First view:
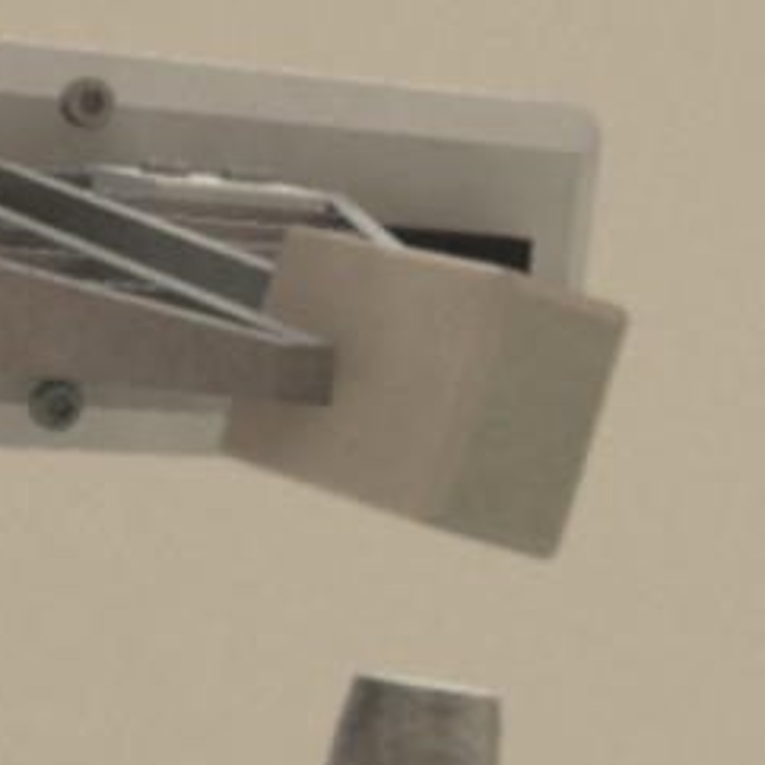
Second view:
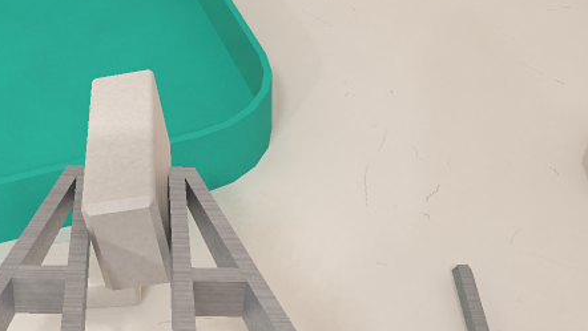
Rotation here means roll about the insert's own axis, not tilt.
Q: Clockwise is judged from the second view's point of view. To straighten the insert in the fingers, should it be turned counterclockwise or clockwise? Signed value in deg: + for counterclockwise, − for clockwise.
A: -13
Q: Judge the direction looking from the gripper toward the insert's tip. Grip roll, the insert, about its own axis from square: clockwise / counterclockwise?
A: counterclockwise
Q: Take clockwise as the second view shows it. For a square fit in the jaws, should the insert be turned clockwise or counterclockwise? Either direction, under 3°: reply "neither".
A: clockwise
